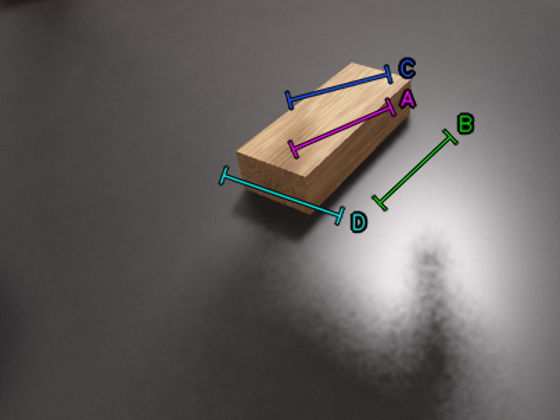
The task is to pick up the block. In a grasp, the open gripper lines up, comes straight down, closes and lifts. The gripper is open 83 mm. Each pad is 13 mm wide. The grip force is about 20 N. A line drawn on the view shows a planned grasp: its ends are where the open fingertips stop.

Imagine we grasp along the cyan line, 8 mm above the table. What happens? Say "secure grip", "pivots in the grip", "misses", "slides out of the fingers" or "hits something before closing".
secure grip
